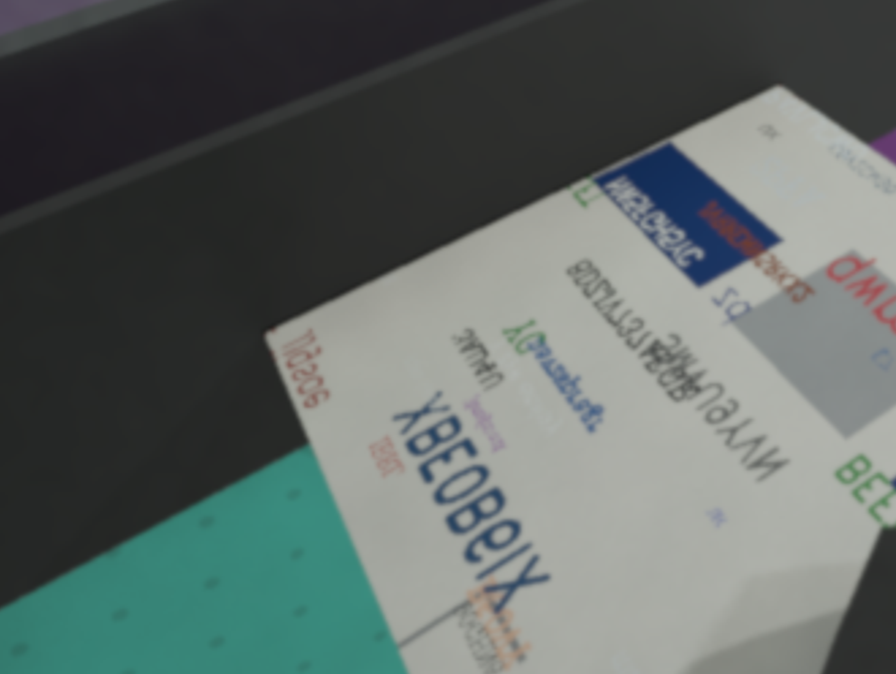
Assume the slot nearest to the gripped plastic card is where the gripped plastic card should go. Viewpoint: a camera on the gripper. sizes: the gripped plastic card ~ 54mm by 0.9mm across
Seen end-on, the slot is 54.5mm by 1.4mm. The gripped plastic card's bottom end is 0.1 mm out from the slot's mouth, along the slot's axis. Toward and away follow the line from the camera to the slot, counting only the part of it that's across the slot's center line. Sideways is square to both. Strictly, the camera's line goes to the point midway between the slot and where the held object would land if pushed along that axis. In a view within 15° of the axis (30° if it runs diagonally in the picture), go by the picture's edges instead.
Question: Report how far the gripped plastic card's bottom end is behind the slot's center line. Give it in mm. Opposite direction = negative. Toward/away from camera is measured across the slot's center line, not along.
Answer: 0.0
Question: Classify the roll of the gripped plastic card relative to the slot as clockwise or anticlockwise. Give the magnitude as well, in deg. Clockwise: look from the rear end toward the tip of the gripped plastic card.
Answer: 0°
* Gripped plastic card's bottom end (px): (552, 198)
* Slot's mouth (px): (552, 197)
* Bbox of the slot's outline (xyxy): [271, 84, 775, 337]
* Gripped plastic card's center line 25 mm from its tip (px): (659, 316)
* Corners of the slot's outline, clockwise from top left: (271, 325), (773, 84), (775, 95), (278, 337)
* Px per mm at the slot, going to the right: 10.5
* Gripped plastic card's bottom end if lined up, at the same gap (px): (553, 197)
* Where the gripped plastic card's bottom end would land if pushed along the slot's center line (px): (551, 197)
